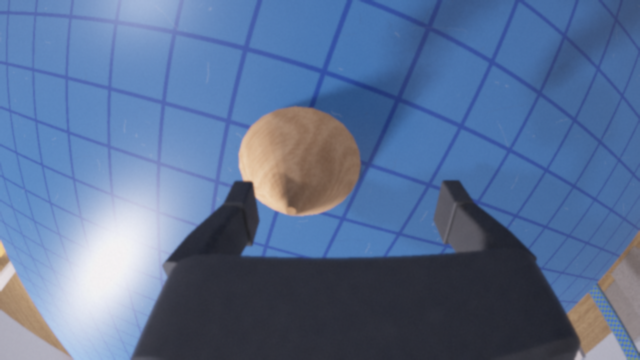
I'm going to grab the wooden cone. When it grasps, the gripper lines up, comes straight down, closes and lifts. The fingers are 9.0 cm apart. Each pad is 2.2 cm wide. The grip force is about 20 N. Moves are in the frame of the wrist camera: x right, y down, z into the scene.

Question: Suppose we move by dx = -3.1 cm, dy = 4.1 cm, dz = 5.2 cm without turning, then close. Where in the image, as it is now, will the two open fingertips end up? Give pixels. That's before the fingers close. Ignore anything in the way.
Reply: [230, 254] and [361, 257]

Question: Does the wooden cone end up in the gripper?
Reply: No

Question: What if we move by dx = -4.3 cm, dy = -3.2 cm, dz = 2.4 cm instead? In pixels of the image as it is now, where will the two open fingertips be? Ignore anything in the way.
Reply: [196, 144] and [348, 141]

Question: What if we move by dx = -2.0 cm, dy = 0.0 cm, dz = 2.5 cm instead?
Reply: [232, 198] and [387, 198]
